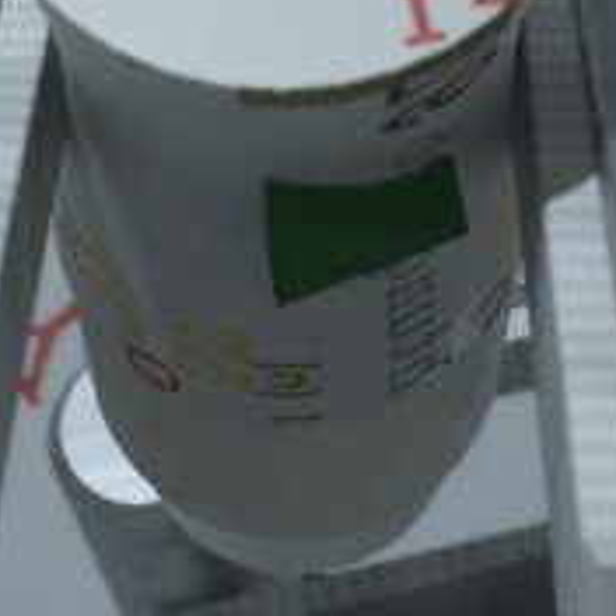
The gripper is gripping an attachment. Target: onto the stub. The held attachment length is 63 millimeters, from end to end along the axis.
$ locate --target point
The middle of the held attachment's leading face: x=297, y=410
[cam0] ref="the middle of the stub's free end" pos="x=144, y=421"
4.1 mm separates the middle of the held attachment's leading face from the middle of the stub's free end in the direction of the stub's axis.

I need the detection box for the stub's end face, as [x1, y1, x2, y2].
[61, 343, 227, 502]
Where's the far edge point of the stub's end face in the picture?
x=121, y=348
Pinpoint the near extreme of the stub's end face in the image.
x=168, y=497
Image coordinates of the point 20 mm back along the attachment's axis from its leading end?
x=293, y=273
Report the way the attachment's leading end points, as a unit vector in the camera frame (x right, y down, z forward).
[0.00, 0.54, 0.84]
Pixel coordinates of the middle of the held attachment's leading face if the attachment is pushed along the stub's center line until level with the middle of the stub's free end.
x=306, y=443
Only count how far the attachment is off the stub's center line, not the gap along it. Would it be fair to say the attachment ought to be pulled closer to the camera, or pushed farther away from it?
pushed
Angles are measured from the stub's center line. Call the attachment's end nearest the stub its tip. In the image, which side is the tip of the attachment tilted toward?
Left
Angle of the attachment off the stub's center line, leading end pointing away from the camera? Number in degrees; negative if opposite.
+8
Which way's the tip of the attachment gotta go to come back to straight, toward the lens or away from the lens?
Toward
